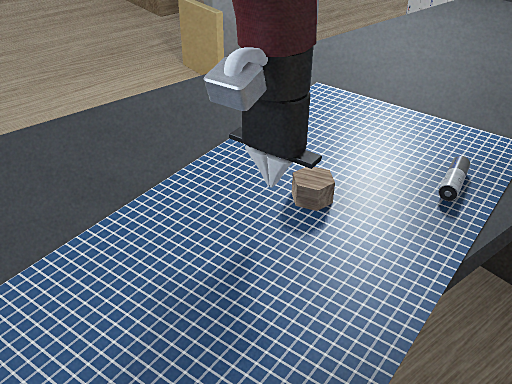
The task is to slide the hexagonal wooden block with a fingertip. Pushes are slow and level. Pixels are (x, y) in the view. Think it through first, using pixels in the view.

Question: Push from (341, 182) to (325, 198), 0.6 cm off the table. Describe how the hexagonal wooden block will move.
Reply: Center of mass: (312, 187)
Looking along the push, its line passes 1.6 cm left of the center of mass.
Pushing on the left turns it clockwise.
Answer: It slides, and turns clockwise by about 30° (seen from above).
